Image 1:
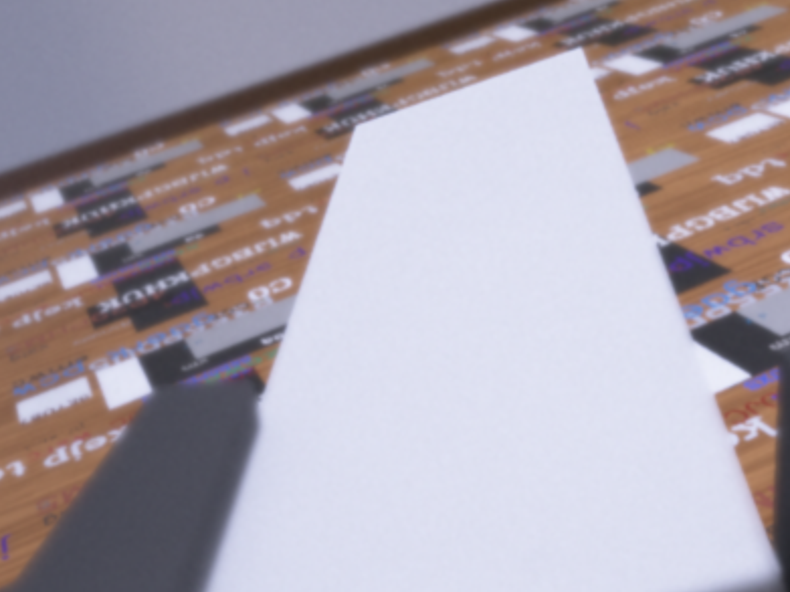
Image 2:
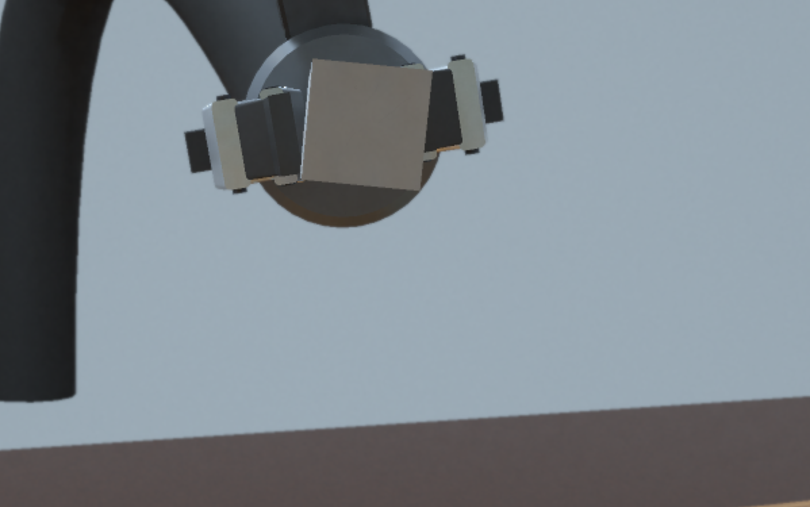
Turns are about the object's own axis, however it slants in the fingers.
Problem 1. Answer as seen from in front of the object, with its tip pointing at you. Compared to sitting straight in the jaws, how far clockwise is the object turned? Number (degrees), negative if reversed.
+15
